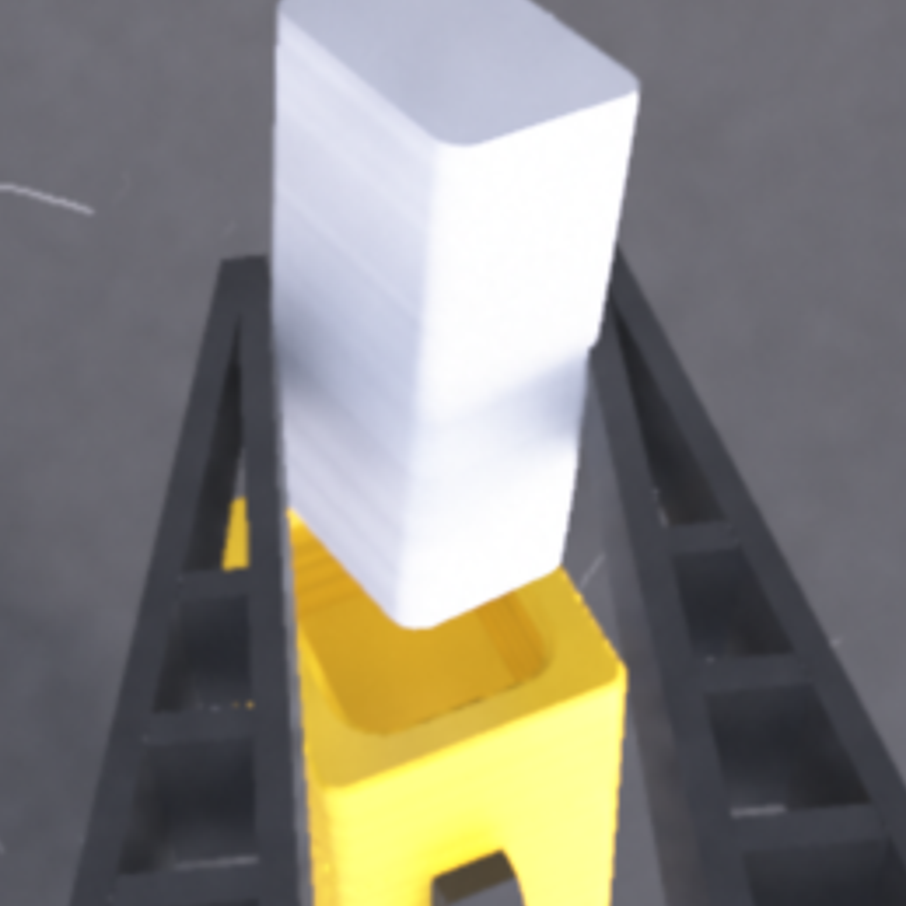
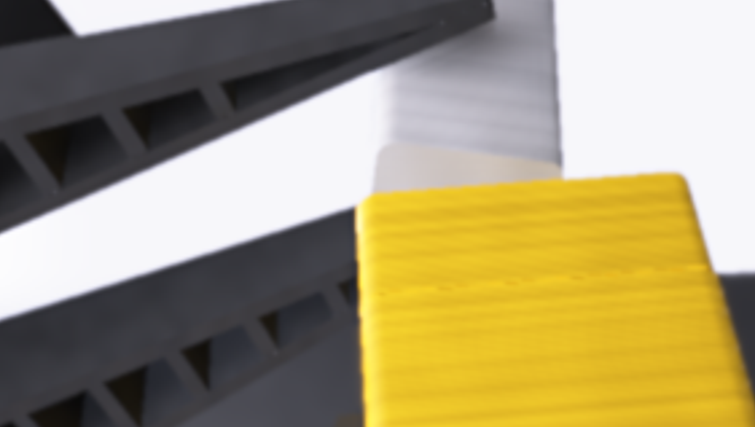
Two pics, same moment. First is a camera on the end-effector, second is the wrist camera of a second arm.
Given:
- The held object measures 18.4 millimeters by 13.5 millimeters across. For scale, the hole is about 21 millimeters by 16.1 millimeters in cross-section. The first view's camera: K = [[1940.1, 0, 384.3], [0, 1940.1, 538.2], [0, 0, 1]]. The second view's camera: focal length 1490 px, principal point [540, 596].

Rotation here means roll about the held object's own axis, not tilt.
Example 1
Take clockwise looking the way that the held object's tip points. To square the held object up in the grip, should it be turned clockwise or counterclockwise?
Clockwise

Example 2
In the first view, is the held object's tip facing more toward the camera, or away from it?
Away
